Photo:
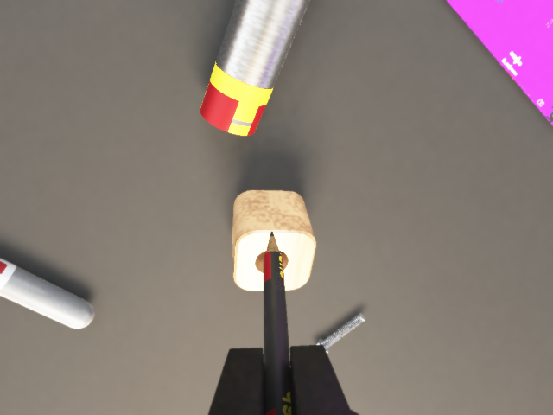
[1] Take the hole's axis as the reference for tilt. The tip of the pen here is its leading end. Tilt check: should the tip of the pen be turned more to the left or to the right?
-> left
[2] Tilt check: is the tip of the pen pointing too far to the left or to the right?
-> right
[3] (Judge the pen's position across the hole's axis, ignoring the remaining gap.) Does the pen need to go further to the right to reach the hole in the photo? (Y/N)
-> N
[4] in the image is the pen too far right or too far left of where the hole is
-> too far right
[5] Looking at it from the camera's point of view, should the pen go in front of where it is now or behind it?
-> behind
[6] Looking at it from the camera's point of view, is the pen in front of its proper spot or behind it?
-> front
